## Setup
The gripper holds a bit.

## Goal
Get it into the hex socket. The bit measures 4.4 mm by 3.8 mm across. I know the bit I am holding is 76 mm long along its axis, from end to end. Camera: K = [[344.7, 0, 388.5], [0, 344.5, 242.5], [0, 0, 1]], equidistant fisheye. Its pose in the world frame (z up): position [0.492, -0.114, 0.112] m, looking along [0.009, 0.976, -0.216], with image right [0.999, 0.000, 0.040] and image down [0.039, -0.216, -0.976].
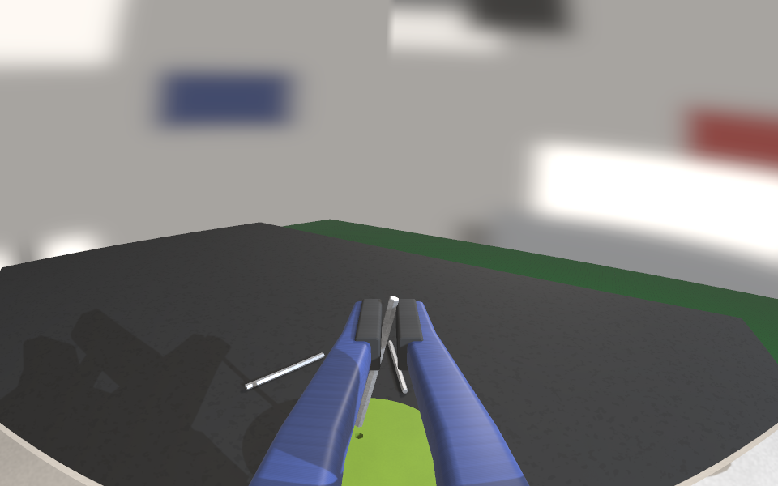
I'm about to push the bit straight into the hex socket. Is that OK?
No. Tilt the bit's tail end 11.2 degrees left and 3.6 degrees away from the camera, pivoting on its tip. Shift the bit 2 mm away from the camera. Then push it straight in.

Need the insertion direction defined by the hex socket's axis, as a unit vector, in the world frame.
[0.00, 0.00, -1.00]

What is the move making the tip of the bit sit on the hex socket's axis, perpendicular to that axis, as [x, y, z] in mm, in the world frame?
[0.1, 1.9, 0.0]

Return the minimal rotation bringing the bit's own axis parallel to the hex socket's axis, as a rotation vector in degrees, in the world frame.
[-3, -11, 0]
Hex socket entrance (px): [358, 435]
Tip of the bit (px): [358, 424]
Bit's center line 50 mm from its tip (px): [380, 349]
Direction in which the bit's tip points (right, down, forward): [-0.24, 0.94, 0.26]
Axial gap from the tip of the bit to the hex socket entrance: 10 mm
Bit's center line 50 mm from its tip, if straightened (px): [358, 343]
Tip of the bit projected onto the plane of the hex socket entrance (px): [358, 438]
